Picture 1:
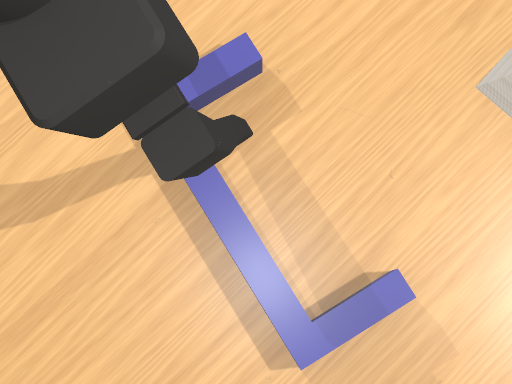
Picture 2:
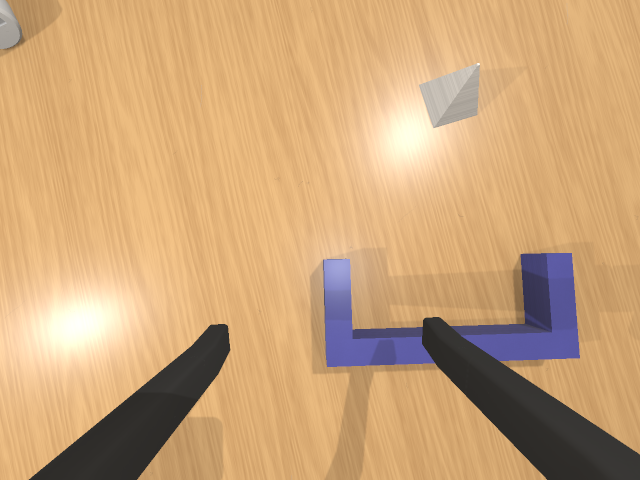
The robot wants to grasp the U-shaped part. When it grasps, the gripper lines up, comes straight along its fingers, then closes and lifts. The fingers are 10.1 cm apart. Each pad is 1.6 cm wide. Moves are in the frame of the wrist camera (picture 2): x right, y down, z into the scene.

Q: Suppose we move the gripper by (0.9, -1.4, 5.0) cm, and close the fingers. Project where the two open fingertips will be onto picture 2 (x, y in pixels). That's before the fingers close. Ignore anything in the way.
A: (264, 293) and (409, 289)

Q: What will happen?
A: It's held firmly, and lifts cleanly.
